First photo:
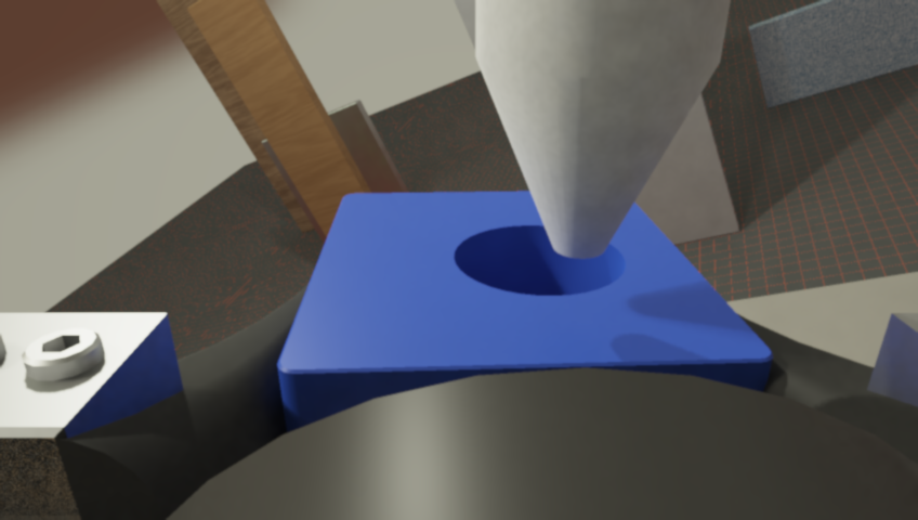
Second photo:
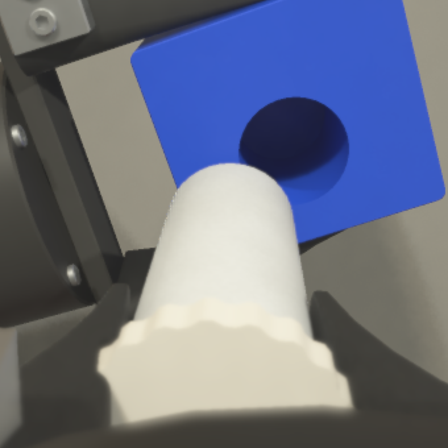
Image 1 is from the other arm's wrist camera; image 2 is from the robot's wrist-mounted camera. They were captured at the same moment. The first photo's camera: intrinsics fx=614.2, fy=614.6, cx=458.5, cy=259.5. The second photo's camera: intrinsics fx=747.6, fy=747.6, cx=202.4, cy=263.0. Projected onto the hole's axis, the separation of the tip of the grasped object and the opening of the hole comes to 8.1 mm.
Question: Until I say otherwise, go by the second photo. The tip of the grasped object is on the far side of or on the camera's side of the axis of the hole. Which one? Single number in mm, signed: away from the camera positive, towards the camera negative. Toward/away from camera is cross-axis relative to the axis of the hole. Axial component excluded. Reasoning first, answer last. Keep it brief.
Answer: The second photo: leading end at (232, 191), hole at (293, 152)
The first photo: leading end at (578, 247), hole at (538, 256)
Let g be the gap along the axis, d the offset away from the second photo's camera, and s the offset to the right in the second photo
s ≈ -15.3 mm
In the second photo it looks 3.0 mm out along the axis: 0.27 g + 0.95 d + 0.16 s = 3.0
In the first photo it looks 1.4 mm out along the axis: 0.91 g + 0.03 d + 0.4 s = 1.4
Solving: g = 8.2 mm, d = 3.4 mm
Final answer: 3.4
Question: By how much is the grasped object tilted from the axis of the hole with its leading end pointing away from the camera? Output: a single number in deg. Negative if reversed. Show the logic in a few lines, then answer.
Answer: If it were straight, the grasped object would be seen about 17° from end-on
It's seen about 17° from end-on
Its back end leans 17 - 17 = 0°
Final answer: 0
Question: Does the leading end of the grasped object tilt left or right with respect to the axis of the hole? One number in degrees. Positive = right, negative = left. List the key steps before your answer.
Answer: Leading end at (232, 191)
50 mm back along its center line: (225, 282)
If it were straight, that would be at (238, 284)
The difference has a component of 11.9 px left
At about 6.21 px/mm, that's 11.9 / 6.21 = 1.9 mm
Its back end leans asin(1.9 / 50) = 2° that way, so its leading end points right
Final answer: 2
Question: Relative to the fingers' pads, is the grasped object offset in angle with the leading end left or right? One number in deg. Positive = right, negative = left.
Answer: 4
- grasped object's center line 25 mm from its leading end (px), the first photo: (596, 26)
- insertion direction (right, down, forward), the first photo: [0.00, 0.91, 0.42]
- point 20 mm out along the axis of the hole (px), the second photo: (303, 177)
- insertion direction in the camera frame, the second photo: [0.02, -0.39, 0.92]
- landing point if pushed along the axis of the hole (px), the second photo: (231, 181)
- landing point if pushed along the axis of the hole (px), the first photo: (573, 306)
